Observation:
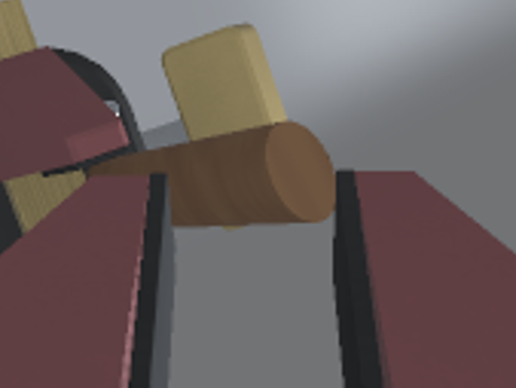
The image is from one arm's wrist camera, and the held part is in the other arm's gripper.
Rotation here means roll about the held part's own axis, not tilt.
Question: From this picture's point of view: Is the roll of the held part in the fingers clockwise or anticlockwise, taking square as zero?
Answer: Anticlockwise

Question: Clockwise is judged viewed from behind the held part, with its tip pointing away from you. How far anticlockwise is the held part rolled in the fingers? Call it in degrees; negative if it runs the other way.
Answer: -10

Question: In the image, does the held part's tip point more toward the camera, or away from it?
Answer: Toward
